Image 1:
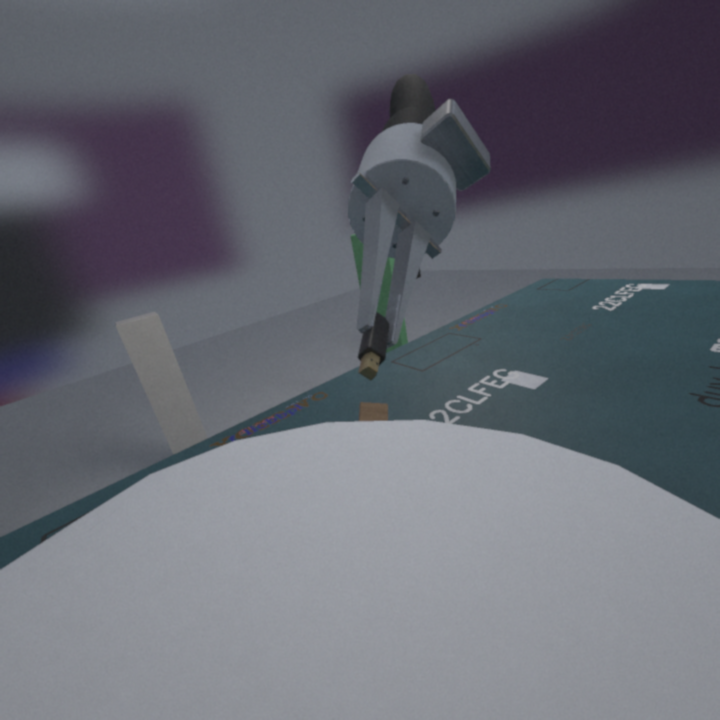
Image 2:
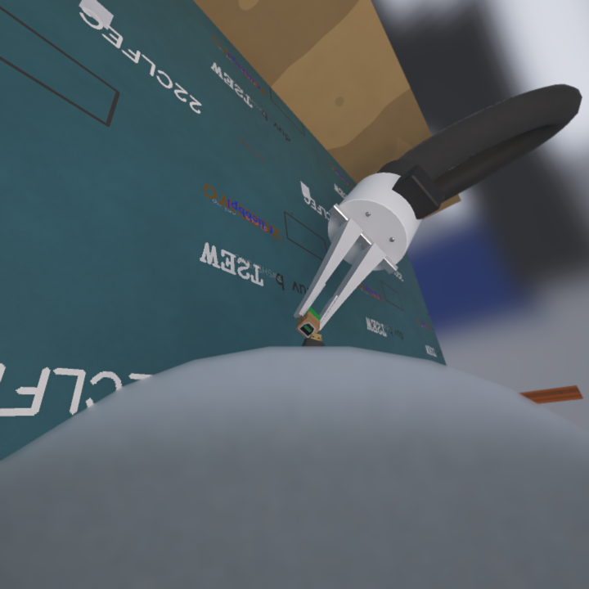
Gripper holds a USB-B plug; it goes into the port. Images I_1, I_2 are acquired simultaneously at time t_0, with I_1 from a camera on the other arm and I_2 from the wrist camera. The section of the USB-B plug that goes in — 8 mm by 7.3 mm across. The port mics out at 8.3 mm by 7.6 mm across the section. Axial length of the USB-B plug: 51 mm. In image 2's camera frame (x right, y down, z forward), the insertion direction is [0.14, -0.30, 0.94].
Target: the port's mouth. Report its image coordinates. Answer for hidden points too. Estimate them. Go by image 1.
[373, 411]
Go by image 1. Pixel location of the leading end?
[368, 373]
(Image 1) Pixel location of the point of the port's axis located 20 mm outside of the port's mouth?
[373, 381]
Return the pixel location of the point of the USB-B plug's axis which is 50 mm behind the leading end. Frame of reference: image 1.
[377, 320]
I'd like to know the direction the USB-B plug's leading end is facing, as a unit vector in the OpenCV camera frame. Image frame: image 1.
[-0.15, 0.60, -0.79]
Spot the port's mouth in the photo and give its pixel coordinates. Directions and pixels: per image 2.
[307, 329]
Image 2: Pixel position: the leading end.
[316, 338]
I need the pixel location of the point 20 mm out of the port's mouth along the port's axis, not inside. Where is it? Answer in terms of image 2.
[305, 342]
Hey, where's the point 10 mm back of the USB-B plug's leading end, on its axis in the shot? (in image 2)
[313, 345]
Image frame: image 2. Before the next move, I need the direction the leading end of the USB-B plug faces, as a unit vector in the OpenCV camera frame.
[0.23, -0.27, 0.94]
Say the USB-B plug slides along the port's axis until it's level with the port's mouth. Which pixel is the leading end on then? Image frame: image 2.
[317, 326]
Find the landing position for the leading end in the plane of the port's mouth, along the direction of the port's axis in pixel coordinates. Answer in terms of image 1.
[367, 401]
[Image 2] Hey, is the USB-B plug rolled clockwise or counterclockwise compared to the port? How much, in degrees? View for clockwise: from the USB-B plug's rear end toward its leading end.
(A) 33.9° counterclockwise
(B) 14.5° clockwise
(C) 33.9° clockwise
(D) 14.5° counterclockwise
A
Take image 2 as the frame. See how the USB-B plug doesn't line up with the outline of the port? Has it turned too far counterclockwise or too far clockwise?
counterclockwise
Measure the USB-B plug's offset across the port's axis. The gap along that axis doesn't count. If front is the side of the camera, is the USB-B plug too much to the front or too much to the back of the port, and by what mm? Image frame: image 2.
Too much to the front, 4 mm.
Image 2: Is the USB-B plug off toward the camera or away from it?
toward
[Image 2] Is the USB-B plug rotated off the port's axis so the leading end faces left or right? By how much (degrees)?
right, 5.2°
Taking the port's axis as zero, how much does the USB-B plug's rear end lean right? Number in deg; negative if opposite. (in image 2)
-5.2
